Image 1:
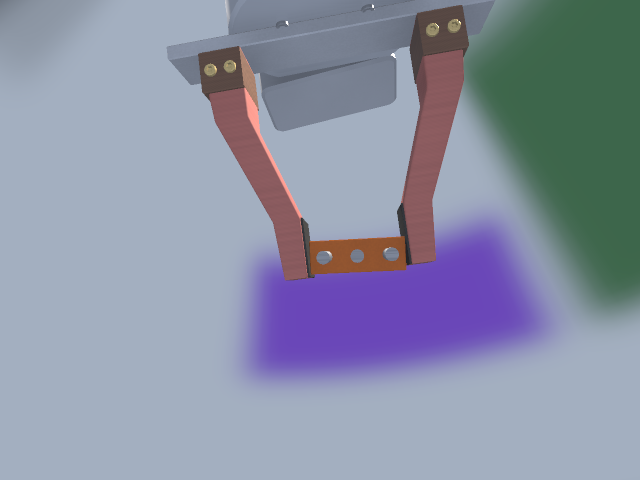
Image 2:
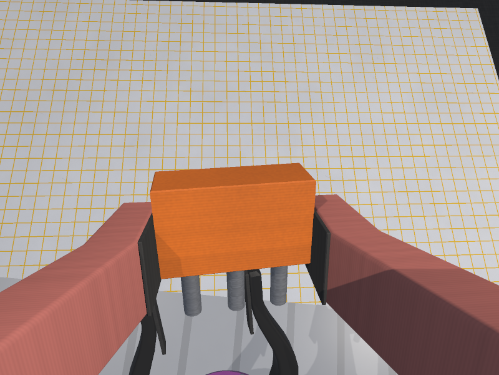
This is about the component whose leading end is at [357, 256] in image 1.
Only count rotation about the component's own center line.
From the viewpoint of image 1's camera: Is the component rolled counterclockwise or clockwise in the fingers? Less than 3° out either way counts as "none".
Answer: clockwise
